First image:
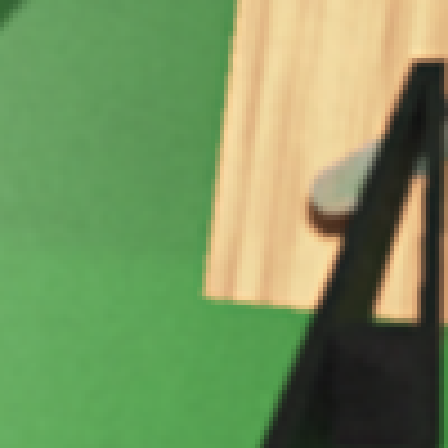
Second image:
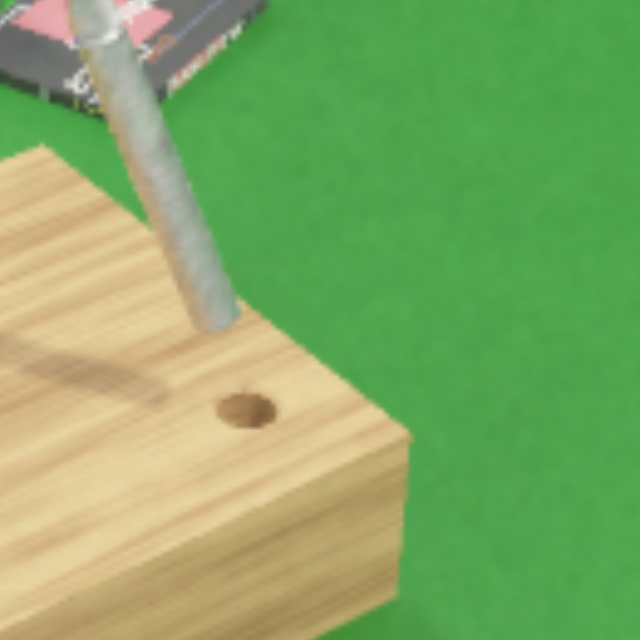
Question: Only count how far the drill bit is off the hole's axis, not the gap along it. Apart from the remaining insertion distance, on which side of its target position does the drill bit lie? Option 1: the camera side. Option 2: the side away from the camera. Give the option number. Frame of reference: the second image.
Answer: 1

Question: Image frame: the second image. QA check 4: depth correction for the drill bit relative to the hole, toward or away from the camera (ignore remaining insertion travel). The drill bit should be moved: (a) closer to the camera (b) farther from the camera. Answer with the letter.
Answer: b

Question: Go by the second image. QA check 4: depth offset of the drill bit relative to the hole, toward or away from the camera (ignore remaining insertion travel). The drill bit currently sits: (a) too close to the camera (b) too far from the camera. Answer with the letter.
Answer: a

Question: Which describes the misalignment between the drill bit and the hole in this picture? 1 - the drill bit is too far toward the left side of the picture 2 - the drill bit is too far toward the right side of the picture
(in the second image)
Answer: 1

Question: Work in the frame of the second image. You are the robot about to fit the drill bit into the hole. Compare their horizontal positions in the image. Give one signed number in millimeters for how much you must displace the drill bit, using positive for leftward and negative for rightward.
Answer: -3.0 mm

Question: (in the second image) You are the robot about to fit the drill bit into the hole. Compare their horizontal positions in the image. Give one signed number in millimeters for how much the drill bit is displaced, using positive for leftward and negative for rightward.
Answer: +3.0 mm

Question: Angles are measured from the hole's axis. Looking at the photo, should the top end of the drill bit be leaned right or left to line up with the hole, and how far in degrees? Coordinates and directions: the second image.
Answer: Right, 21.0°
